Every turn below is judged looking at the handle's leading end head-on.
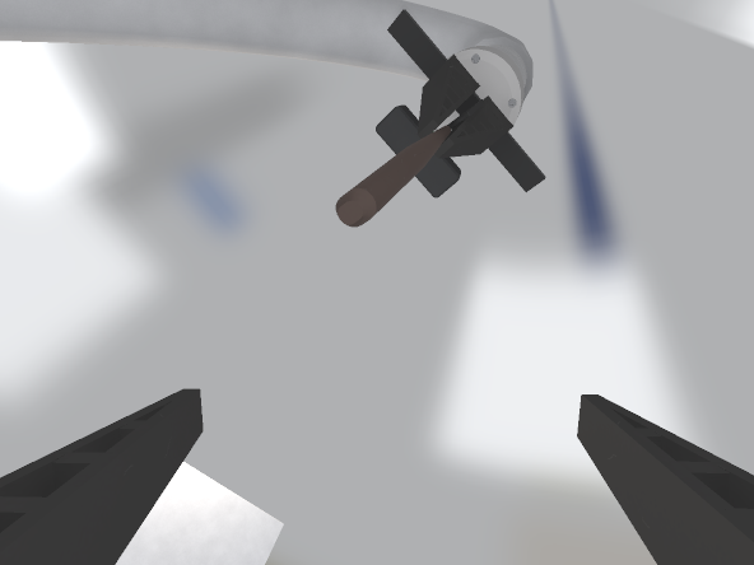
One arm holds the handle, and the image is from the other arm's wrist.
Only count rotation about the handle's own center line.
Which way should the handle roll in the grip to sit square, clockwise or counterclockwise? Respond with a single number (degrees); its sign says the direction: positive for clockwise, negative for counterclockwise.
-7
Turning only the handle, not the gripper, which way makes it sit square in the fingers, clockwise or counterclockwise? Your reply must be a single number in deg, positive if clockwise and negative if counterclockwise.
-7
